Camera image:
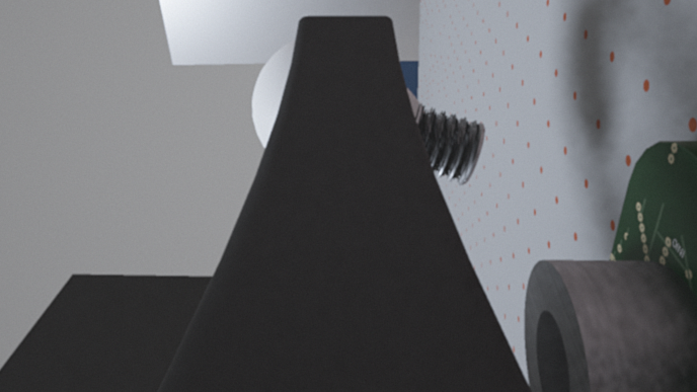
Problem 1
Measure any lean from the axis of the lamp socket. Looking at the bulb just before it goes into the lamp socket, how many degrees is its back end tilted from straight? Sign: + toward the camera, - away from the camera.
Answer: +5°

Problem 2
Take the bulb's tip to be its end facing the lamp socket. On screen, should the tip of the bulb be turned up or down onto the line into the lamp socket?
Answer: up

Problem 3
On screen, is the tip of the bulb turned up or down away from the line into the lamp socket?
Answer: down

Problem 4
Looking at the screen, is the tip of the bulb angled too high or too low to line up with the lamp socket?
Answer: Too low

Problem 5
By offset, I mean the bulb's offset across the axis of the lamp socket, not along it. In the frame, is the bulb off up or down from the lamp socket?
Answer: up

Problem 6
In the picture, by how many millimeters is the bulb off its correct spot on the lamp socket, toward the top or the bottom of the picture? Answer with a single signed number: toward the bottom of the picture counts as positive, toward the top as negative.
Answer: -29.2 mm

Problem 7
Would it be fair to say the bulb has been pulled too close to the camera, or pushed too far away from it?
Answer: pushed

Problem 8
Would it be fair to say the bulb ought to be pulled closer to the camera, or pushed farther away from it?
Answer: pulled
